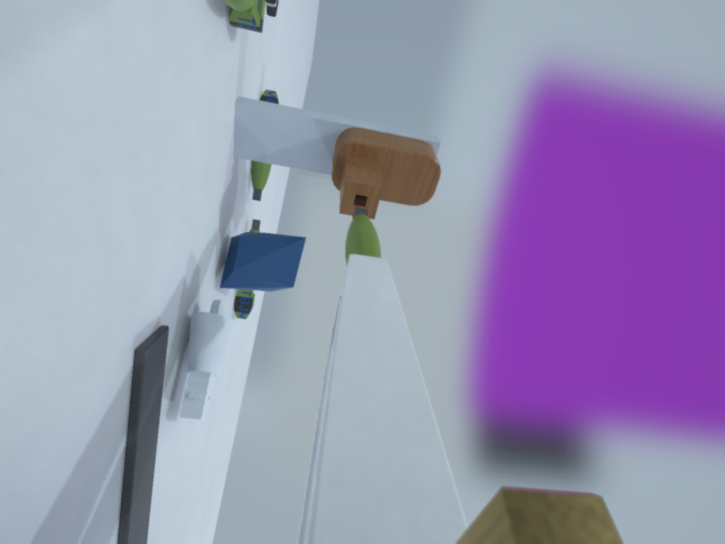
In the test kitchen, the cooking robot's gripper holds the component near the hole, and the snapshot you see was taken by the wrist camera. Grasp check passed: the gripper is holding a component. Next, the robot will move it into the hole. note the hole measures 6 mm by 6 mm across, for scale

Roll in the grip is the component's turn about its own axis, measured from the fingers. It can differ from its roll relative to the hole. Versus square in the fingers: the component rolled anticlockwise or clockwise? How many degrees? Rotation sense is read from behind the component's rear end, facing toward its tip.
Clockwise, 5°
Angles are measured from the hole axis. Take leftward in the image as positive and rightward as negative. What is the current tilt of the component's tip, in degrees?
2°
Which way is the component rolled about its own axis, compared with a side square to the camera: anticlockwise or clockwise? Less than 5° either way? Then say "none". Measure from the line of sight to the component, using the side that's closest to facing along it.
Clockwise
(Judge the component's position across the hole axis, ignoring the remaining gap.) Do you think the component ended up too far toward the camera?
No
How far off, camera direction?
2.2 mm too far from the camera.
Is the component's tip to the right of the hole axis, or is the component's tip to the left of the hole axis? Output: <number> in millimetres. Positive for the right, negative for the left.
-0.6
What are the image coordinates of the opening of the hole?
(360, 200)
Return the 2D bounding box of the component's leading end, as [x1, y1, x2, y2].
[352, 206, 367, 219]
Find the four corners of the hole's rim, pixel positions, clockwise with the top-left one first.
(355, 194), (367, 196), (365, 207), (353, 205)
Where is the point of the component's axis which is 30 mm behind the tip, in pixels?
(362, 249)
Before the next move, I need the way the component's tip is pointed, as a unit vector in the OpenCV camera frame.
[-0.05, -0.61, 0.79]
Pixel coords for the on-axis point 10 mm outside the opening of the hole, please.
(360, 211)
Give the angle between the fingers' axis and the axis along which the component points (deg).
1°
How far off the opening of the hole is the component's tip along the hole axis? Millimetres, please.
7.5 mm
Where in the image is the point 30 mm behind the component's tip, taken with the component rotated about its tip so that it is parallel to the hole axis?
(360, 249)
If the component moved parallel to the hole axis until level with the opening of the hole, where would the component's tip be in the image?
(359, 204)
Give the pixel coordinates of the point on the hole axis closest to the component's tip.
(360, 208)
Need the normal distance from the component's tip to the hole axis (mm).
2.2 mm
